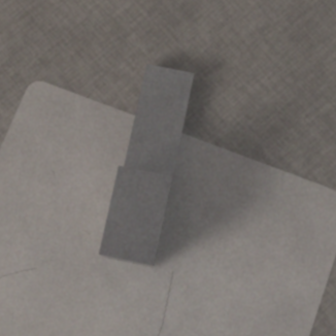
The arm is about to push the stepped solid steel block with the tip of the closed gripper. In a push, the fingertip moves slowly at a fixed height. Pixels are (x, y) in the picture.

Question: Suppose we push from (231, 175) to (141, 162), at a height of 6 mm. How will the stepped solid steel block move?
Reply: It slides, and turns counterclockwise by about 30° (seen from above).
